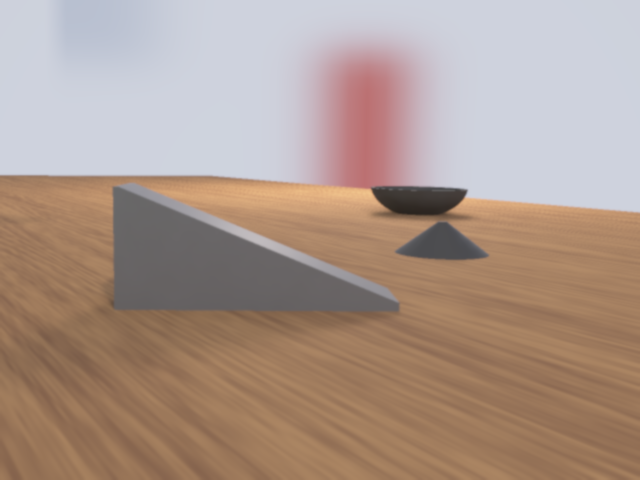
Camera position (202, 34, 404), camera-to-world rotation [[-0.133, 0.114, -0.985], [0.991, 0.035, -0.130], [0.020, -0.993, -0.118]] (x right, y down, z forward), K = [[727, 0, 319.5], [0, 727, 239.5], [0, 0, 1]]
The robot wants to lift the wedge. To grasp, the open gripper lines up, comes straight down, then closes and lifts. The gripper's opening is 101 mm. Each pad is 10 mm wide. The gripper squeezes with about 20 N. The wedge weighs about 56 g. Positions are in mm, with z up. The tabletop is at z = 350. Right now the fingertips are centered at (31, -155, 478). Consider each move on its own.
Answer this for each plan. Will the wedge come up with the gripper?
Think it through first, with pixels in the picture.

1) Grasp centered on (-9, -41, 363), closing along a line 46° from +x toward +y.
Open fingertips: (100, 264) and (253, 316)
Their height above the table: 13 mm
Way in: clear.
The fingers overlap it by 29 mm from their tips.
They only catch its edge, so the first finger pushes it aside.
Answer: No.

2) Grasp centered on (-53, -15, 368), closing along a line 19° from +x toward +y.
Open fingertips: (258, 236) and (298, 276)
Their height above the table: 18 mm
Way in: clear.
The fingers overlap it by 5 mm from their tips.
Width at the pads: 28 mm
Once gripped, the pads press on it about 10° from head-on.
Weight: about 56 g
Center of mass: (220, 263), 19 mm horizontally from the middle of where it's gripped
The pads can hold that.
Answer: Yes.
